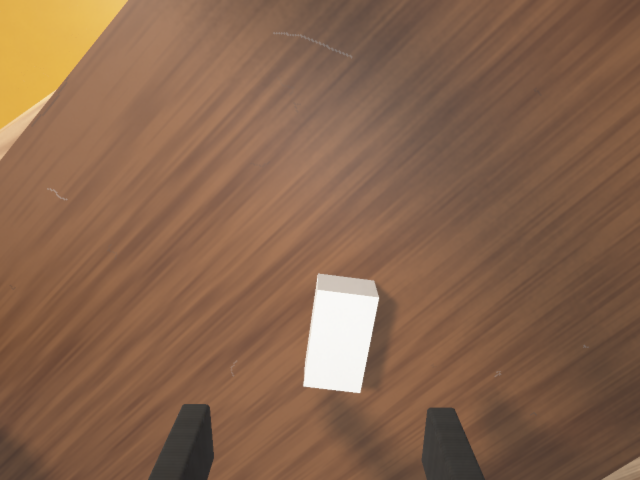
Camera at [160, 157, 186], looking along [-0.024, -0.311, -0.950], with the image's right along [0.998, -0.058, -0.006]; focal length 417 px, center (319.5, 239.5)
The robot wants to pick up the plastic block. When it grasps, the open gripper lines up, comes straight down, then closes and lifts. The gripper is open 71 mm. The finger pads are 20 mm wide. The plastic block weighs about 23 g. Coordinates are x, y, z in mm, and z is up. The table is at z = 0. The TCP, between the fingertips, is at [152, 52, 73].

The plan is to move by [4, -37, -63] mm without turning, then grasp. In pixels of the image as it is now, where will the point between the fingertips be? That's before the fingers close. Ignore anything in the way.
[332, 397]

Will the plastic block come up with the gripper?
No

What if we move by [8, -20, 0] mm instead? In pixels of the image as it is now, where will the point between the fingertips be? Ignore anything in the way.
[344, 477]

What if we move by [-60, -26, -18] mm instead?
[172, 458]
